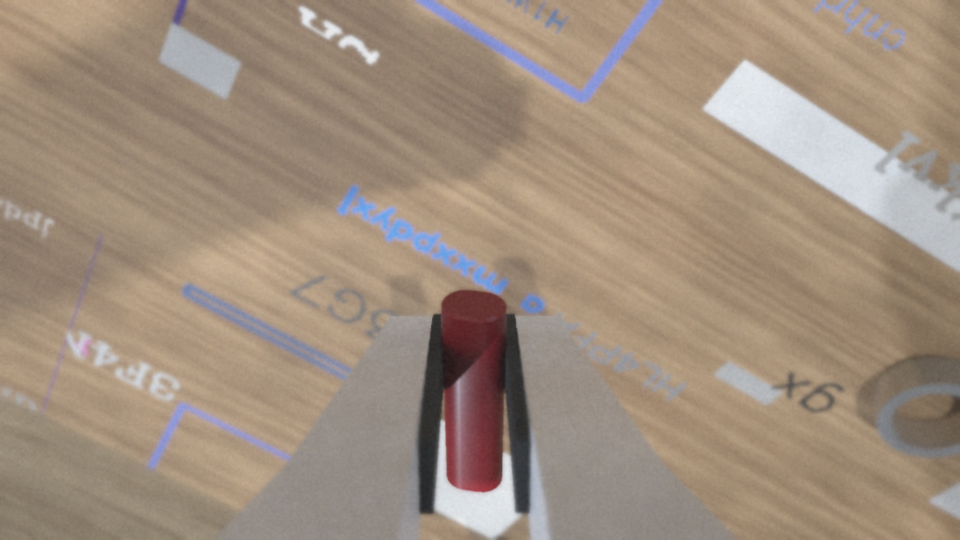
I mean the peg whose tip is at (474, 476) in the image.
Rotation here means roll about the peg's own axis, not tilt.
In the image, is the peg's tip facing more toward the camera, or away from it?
Away
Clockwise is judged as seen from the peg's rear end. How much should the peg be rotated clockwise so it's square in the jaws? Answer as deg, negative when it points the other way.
-12
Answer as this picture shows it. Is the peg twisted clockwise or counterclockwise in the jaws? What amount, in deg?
12° clockwise
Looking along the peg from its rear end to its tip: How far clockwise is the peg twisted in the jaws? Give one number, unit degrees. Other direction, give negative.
+12
